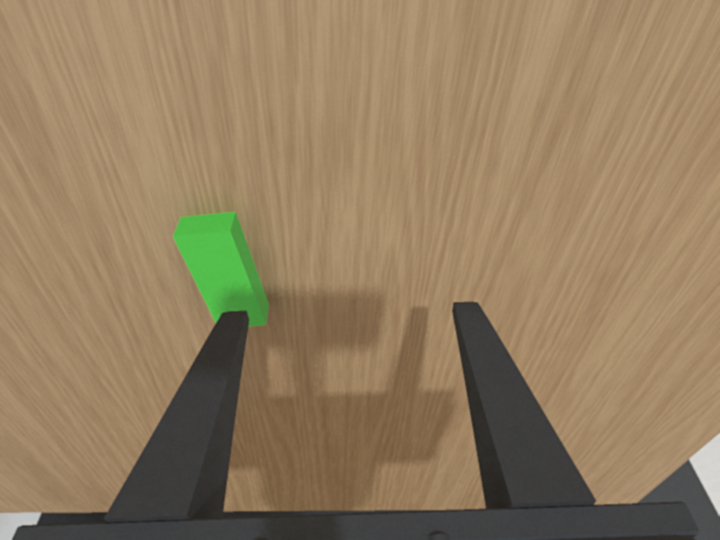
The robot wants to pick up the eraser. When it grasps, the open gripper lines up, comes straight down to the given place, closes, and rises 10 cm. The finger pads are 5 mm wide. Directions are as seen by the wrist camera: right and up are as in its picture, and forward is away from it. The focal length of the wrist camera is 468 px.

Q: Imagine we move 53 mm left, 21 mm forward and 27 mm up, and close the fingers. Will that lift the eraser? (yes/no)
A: yes
